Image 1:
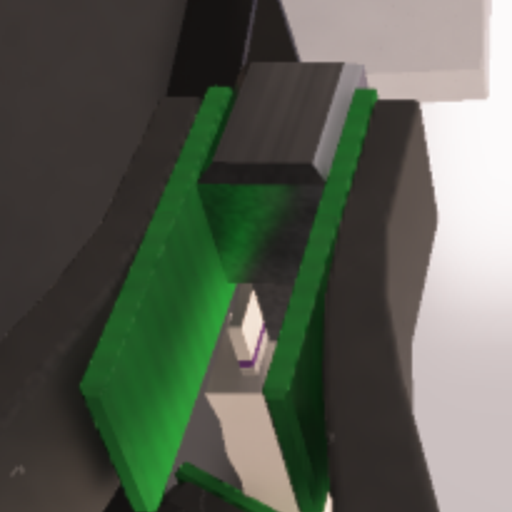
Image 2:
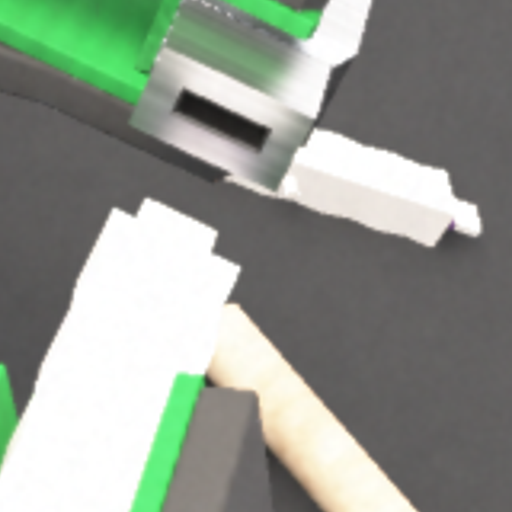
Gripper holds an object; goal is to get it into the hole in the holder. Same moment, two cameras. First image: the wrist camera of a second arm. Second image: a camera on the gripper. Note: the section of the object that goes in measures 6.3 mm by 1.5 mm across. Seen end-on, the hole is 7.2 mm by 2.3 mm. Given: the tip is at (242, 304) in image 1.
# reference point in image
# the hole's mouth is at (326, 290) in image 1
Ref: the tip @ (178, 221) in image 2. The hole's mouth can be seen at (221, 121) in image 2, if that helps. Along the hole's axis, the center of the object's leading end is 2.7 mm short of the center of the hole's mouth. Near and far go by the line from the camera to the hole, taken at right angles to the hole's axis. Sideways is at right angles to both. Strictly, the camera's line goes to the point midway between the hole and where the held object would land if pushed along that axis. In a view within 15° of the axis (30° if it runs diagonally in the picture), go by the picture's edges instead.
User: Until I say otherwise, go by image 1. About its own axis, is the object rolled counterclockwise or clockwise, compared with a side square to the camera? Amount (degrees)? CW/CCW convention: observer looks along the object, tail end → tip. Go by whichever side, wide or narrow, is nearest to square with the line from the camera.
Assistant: 25° counterclockwise

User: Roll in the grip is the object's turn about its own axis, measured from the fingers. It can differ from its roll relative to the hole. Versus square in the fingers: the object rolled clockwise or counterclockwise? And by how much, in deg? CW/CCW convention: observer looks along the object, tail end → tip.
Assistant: 29° clockwise

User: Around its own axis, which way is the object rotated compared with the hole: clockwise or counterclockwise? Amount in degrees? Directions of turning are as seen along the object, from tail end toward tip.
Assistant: 1° clockwise

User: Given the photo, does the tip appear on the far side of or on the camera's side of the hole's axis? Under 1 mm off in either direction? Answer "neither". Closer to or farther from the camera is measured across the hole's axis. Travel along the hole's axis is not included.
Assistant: far side

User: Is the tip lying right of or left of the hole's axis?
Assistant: left

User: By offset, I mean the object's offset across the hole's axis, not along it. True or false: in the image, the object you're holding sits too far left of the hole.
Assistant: True
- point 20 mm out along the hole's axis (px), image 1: (357, 411)
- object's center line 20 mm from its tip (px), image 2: (122, 371)
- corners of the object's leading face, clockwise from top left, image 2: (146, 198), (216, 231), (210, 243), (139, 210)
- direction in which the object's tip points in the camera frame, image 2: [0.04, -0.65, 0.76]
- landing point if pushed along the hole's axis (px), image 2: (185, 203)
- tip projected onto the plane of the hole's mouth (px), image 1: (236, 286)
